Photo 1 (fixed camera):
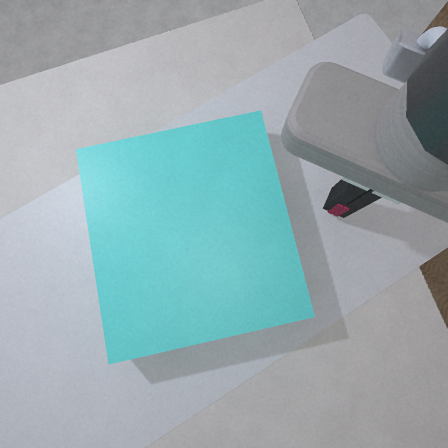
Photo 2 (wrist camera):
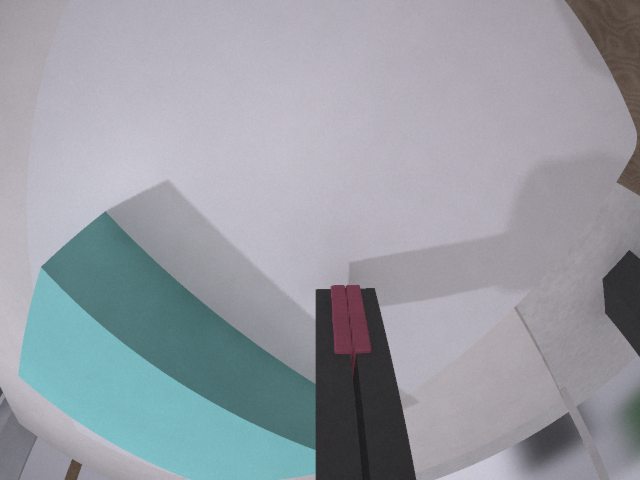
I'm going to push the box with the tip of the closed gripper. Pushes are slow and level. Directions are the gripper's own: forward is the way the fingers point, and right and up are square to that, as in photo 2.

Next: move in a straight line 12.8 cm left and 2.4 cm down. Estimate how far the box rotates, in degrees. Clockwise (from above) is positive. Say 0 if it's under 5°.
-28
